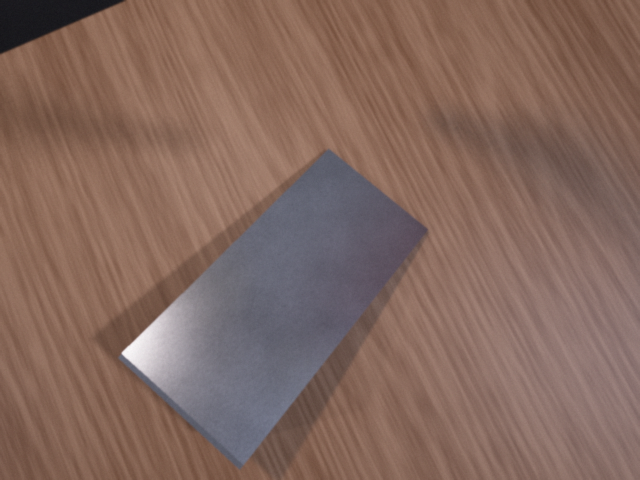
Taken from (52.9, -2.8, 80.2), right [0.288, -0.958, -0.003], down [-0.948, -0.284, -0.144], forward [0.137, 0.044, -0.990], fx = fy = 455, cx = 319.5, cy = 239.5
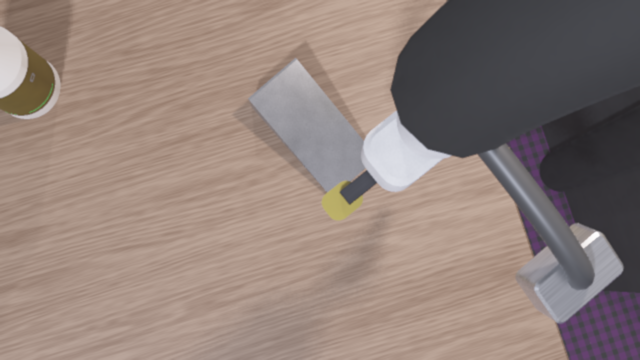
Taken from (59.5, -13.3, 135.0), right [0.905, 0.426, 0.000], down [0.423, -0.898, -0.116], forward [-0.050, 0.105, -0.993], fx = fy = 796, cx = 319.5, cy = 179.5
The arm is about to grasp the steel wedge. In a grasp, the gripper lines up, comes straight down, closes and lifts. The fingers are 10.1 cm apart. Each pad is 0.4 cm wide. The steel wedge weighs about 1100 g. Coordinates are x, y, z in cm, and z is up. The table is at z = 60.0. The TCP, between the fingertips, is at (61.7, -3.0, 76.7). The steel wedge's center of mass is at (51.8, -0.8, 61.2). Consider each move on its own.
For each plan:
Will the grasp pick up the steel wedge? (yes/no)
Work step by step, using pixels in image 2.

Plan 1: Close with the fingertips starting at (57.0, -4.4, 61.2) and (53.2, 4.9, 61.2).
Open fingertips: (336, 175) and (341, 70)
Their height above the table: 1.2 cm
Way in: clear.
The fingers overlap it by 0.8 cm from their tips.
They meet a corner or a slope.
That's too steep for friction to hold.
Answer: no

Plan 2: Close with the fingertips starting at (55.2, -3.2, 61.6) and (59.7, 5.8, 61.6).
Open fingertips: (323, 154) and (408, 89)
Their height above the table: 1.6 cm
Way in: clear.
Between the pads: nothing. They close 0.2 cm short of it.
Answer: no

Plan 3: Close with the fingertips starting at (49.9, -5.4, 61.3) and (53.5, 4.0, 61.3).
Open fingertips: (263, 153) and (340, 79)
Their height above the table: 1.3 cm
Way in: clear.
The fingers overlap it by 1.4 cm from their tips.
Width at the pads: 5.7 cm
Once gripped, the pads press on it head-on.
Weight: about 1100 g
Center of mass: (302, 117), 0.1 cm horizontally from the middle of where it's gripped
The pads can hold that.
Answer: yes

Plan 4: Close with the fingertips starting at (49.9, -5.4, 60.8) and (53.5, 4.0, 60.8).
Open fingertips: (263, 153) and (340, 80)
Their height above the table: 0.8 cm
Way in: clear.
The fingers overlap it by 1.8 cm from their tips.
Width at the pads: 5.7 cm
Once gripped, the pads press on it head-on.
Weight: about 1100 g
Center of mass: (302, 117), 0.1 cm horizontally from the middle of where it's gripped
The pads can hold that.
Answer: yes
